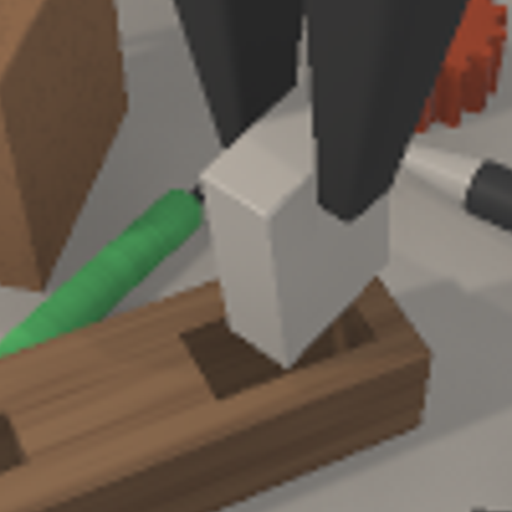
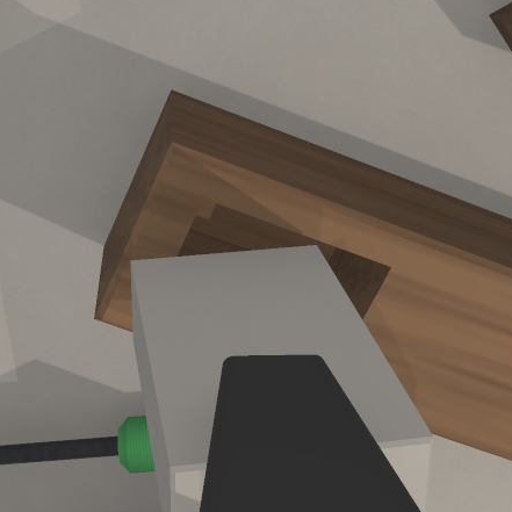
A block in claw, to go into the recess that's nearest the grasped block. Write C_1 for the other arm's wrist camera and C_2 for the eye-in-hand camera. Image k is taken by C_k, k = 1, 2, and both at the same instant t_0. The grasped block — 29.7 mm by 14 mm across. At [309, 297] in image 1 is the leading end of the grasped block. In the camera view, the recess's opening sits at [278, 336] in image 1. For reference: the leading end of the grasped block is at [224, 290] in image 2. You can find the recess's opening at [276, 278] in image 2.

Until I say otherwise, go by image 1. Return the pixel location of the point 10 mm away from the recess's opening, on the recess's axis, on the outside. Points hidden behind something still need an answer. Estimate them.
[278, 302]
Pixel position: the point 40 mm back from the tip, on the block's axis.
[297, 158]
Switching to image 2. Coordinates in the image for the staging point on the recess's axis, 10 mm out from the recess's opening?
[284, 313]
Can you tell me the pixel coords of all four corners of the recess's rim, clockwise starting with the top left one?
[203, 198], [391, 267], [344, 352], [162, 288]
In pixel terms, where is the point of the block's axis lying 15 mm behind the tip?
[244, 345]
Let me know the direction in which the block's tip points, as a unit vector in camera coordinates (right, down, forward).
[-0.15, -0.30, 0.94]
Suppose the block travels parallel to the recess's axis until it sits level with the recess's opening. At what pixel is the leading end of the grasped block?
[222, 277]
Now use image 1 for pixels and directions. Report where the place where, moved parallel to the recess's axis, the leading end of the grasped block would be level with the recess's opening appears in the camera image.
[309, 310]
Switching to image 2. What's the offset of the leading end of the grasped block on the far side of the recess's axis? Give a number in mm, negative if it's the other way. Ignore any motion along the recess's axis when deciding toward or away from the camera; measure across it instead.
-2
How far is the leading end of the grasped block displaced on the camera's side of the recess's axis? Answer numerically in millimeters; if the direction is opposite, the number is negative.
2
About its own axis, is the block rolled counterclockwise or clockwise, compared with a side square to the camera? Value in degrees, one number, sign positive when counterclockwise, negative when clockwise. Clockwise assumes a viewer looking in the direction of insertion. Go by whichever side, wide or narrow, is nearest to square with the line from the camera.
-18
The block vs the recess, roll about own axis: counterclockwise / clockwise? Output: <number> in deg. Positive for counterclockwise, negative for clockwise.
23
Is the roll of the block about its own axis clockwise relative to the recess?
No
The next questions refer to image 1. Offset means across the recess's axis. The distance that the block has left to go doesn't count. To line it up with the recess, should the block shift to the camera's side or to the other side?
the camera's side
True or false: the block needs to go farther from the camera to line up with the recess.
False
